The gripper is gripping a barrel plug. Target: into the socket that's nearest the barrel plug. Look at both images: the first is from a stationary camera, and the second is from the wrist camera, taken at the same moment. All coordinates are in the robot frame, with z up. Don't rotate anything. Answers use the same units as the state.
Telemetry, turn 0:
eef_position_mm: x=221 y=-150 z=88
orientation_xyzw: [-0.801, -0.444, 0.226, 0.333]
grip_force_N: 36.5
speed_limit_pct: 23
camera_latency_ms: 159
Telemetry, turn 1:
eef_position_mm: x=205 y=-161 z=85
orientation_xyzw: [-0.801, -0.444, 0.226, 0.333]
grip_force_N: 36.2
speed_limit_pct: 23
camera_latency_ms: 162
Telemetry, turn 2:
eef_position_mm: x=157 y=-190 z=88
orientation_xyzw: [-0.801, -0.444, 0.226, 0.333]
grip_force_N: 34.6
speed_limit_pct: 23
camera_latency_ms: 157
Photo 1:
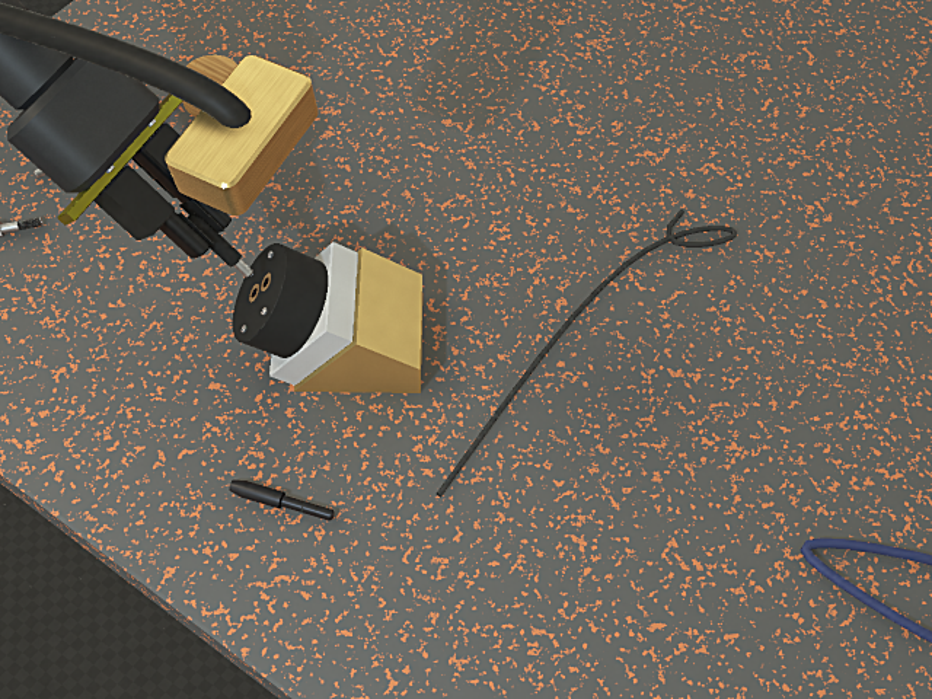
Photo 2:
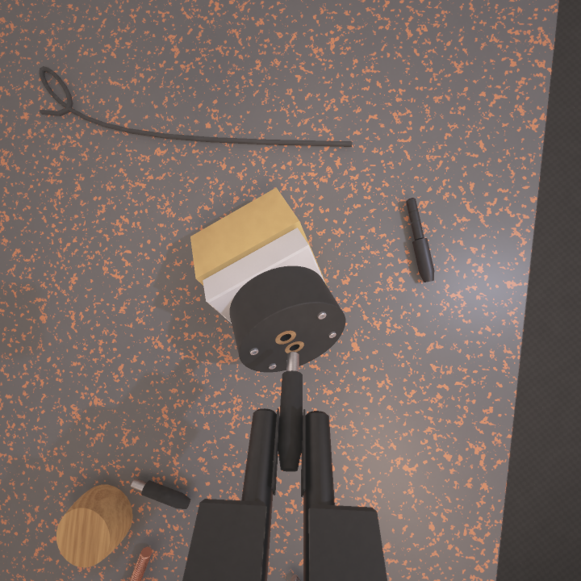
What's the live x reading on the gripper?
157 mm
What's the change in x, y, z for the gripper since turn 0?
x=-64 y=-40 z=0
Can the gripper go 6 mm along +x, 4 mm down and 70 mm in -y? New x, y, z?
x=163 y=-260 z=84
